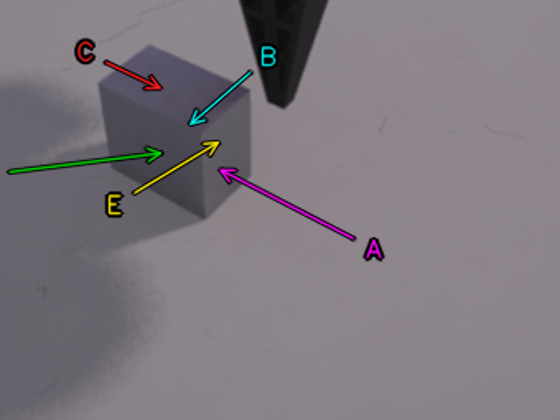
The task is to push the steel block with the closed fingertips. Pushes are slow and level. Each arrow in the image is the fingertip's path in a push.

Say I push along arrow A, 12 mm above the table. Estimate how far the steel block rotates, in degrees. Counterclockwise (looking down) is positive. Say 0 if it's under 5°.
0
